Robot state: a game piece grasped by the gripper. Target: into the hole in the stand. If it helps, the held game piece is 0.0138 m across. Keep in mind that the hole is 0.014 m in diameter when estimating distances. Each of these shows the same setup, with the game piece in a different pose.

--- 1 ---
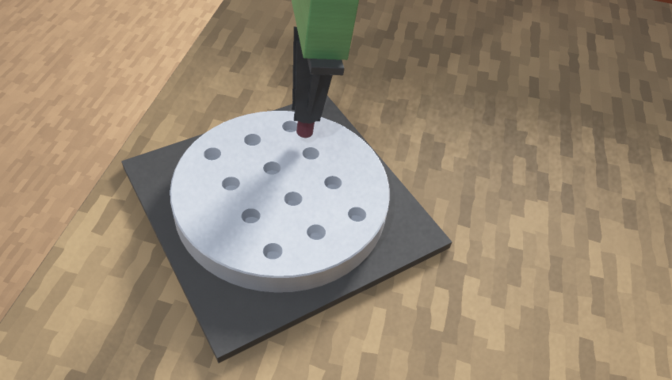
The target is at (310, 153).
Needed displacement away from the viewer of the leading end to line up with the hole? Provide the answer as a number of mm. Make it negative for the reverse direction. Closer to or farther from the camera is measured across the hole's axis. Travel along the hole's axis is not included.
-14.1

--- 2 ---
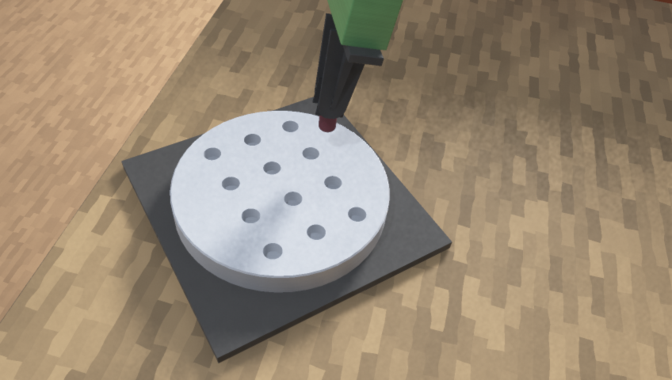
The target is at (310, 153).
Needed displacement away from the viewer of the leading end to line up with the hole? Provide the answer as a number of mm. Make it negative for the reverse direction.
-2.5
